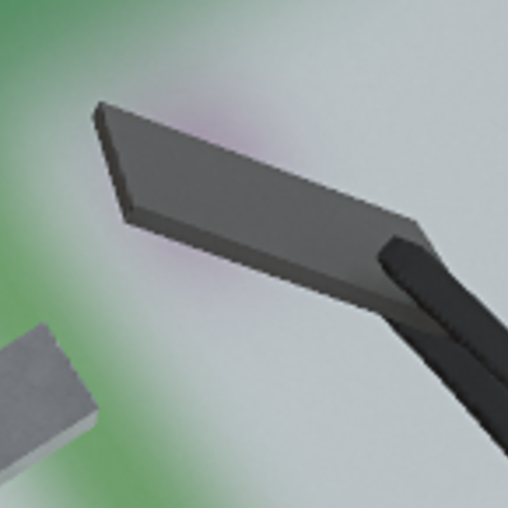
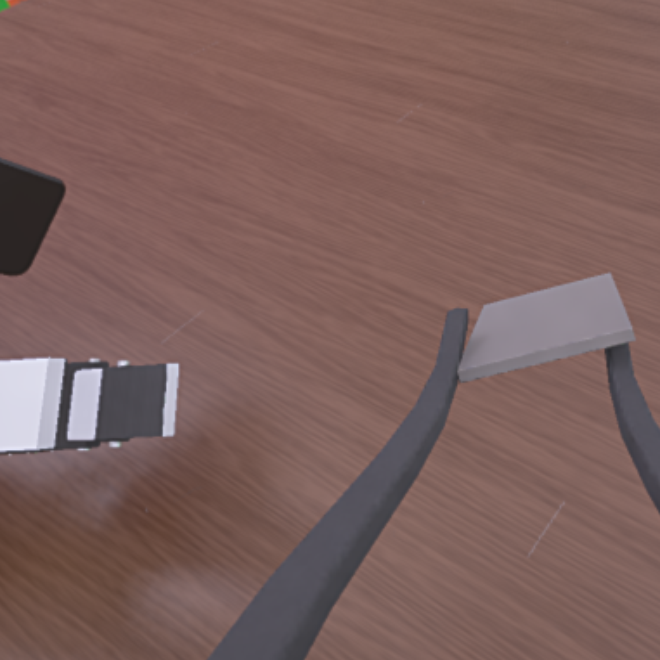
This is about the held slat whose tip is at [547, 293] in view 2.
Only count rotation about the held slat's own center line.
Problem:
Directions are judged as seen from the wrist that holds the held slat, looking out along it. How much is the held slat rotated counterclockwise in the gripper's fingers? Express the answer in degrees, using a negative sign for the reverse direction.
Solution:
17

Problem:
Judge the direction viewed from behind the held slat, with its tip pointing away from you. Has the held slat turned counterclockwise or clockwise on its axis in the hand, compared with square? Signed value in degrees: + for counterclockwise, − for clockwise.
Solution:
17

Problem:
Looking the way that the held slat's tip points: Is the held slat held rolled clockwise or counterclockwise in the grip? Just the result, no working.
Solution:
counterclockwise

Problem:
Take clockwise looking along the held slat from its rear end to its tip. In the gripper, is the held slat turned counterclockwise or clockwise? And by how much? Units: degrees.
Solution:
counterclockwise, 17 degrees
